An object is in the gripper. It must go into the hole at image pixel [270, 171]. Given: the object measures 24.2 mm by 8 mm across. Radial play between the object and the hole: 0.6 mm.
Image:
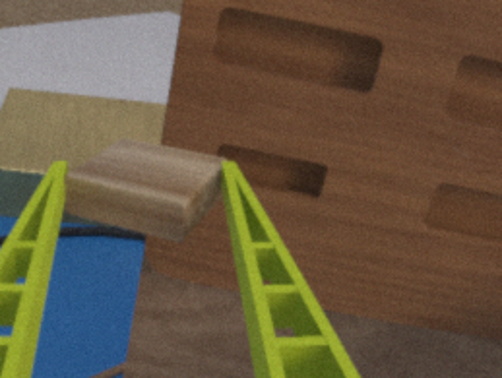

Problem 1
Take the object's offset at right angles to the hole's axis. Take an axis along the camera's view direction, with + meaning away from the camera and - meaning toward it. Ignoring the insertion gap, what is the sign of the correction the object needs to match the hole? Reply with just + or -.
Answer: +
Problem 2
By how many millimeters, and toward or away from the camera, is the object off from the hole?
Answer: 3.9 mm toward the camera.
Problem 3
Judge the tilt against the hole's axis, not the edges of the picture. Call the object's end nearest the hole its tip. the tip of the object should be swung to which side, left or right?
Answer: left
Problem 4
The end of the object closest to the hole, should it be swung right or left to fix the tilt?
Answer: It should be swung left.
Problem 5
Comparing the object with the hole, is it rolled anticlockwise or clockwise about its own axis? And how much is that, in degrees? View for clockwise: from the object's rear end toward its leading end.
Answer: Anticlockwise, 7°
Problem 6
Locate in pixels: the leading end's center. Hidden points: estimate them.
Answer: [172, 165]
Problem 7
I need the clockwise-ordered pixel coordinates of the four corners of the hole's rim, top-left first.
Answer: [219, 142], [329, 165], [319, 200], [212, 178]
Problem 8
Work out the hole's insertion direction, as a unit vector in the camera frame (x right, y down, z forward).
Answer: [0.21, -0.40, 0.89]
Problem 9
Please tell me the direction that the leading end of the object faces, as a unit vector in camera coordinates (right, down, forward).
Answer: [0.45, -0.32, 0.83]
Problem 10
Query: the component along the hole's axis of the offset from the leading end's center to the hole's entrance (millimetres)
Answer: 15.0 mm
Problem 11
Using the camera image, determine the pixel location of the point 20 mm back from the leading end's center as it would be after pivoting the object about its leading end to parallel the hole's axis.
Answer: [154, 212]
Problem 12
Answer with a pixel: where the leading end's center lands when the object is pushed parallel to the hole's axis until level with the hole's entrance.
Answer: [182, 137]
